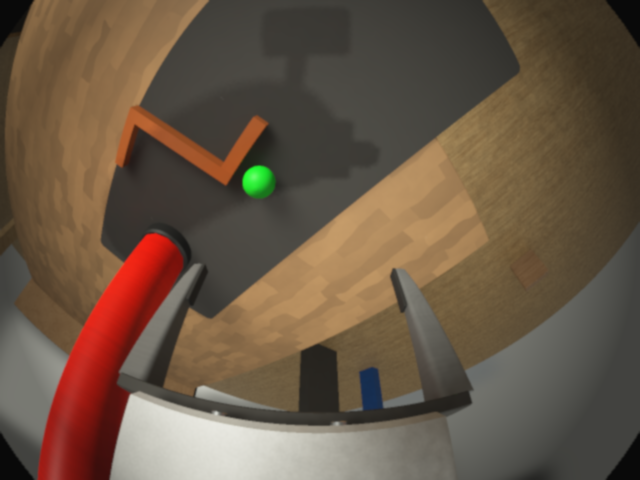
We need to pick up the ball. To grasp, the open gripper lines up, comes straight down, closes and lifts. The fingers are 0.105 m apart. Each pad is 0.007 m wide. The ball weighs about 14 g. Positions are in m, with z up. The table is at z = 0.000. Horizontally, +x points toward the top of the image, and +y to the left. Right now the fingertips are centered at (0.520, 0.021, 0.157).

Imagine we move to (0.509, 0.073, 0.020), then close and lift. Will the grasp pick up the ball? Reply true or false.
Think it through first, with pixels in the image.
Open fingertips: (215, 189) and (307, 187)
Their height above the table: 0.020 m
Way in: clear.
The fingers overlap it by 0.016 m from their tips.
Width at the pads: 0.033 m
Once gripped, the pads press on it about 15° from head-on.
Weight: about 14 g
Center of mass: (259, 182), 0.005 m horizontally from the middle of where it's gripped
The pads can hold that.
Answer: true
